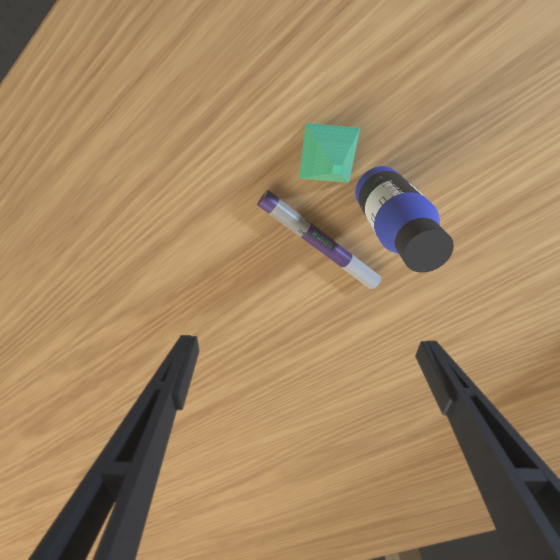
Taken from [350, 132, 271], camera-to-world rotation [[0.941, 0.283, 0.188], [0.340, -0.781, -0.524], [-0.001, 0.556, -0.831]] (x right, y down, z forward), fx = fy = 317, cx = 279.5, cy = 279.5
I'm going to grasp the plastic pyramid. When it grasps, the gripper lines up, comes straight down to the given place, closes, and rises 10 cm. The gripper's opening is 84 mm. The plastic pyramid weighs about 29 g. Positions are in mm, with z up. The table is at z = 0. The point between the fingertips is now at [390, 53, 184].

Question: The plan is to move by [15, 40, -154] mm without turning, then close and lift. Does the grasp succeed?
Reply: Yes.

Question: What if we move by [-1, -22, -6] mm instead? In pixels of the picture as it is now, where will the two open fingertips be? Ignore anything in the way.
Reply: [187, 368] and [380, 372]

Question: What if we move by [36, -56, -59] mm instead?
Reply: [255, 349] and [383, 352]
